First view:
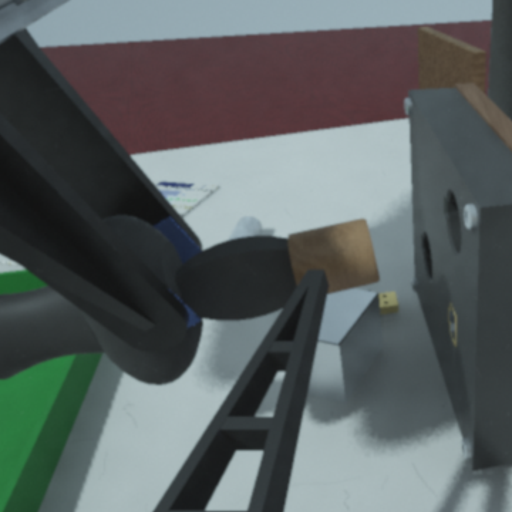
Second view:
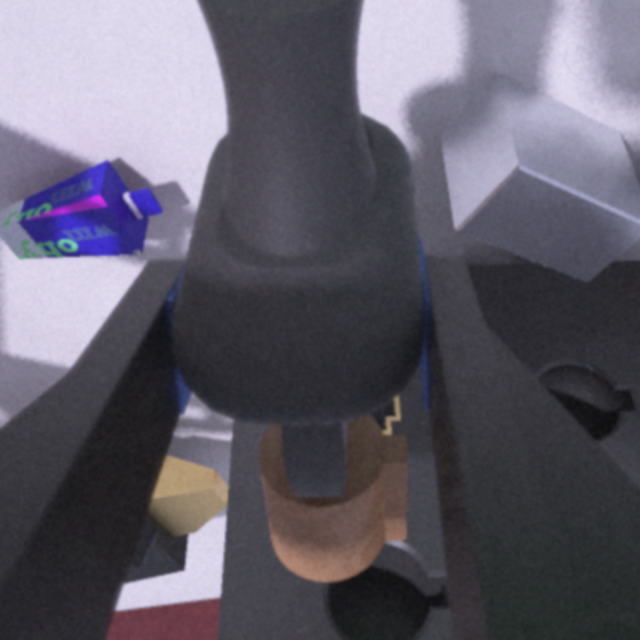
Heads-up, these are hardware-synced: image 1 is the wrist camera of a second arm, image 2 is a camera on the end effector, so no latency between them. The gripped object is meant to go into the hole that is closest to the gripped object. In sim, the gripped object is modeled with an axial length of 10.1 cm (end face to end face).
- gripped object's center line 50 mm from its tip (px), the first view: [195, 290]
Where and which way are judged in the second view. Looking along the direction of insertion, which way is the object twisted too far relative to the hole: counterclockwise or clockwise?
clockwise
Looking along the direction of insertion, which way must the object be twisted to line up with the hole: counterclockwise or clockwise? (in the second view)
counterclockwise
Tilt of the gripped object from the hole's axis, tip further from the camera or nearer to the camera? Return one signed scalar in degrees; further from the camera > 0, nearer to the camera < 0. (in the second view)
-6.8
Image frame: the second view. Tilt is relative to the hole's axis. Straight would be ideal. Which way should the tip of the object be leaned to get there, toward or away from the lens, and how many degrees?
Away from the lens, 6.8°
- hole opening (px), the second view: [379, 592]
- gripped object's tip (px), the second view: [329, 529]
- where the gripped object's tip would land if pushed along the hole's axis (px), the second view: [332, 588]
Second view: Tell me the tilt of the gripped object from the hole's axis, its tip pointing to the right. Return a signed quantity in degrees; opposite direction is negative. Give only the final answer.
1.2
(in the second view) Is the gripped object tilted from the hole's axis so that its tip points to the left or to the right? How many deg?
right, 1.2°
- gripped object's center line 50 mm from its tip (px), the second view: [312, 325]
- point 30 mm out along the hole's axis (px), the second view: [382, 524]
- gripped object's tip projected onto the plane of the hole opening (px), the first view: [459, 239]
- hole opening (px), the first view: [453, 223]
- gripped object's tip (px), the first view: [373, 249]
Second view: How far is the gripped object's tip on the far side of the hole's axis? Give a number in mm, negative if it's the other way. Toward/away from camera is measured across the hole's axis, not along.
0.9
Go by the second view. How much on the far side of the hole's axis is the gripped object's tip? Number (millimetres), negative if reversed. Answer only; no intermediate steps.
0.9
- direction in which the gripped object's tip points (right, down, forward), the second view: [0.01, 0.77, 0.63]
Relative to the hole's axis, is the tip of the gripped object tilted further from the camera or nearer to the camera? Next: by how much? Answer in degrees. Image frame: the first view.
nearer, 2.5°
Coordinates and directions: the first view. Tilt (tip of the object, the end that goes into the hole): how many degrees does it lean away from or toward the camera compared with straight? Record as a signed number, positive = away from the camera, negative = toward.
-2.5°
